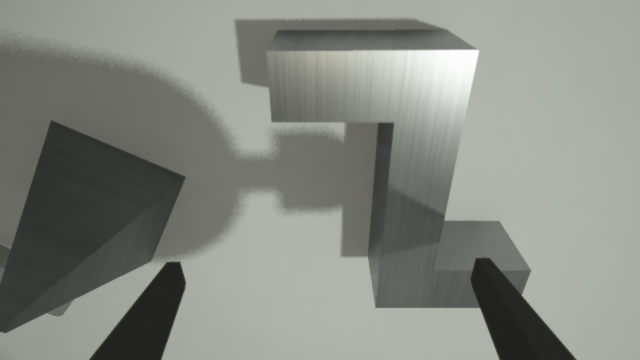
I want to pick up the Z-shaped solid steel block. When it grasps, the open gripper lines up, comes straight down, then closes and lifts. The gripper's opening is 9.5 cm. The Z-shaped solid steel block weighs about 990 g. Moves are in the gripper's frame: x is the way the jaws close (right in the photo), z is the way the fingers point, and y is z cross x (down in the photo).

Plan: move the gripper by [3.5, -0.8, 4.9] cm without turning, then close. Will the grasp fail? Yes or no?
No
